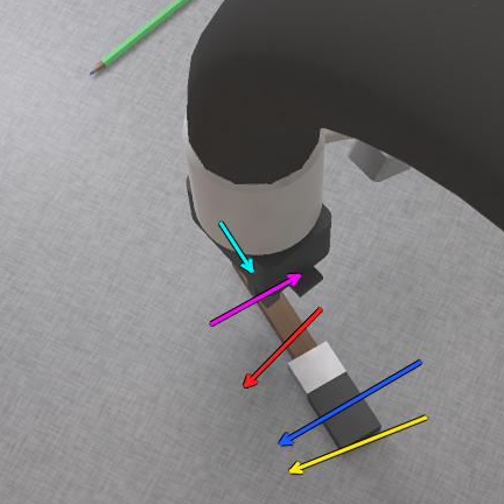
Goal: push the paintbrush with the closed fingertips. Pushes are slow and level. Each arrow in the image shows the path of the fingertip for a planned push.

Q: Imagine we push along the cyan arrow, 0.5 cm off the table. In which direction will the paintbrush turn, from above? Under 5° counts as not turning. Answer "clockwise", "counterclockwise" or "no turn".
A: no turn
